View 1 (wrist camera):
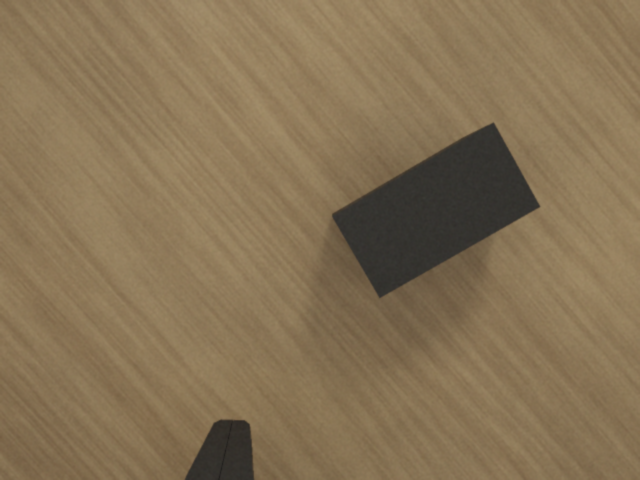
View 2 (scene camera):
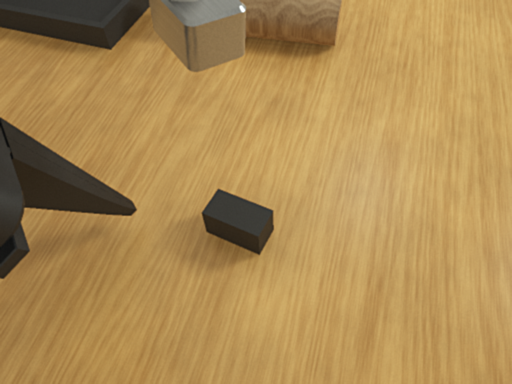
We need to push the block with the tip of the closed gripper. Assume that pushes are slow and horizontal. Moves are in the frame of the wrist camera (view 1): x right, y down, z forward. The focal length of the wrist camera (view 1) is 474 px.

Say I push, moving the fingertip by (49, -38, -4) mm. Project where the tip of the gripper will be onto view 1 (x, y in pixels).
(438, 271)

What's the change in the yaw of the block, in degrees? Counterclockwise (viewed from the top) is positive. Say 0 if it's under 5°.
0

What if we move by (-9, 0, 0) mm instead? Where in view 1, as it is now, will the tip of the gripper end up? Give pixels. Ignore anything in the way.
(196, 425)
